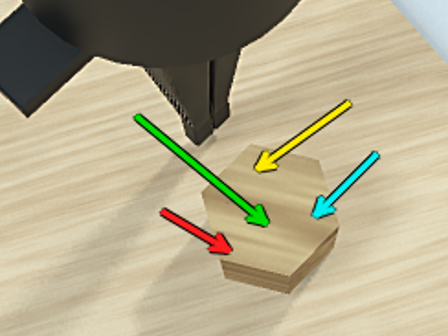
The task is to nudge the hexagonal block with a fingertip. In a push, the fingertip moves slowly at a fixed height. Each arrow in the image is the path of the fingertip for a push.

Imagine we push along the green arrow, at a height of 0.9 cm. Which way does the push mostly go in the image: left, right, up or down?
right

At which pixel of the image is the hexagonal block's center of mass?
(270, 221)

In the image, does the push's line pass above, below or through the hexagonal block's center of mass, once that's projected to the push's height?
Through it

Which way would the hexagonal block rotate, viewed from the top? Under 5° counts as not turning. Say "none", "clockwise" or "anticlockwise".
none
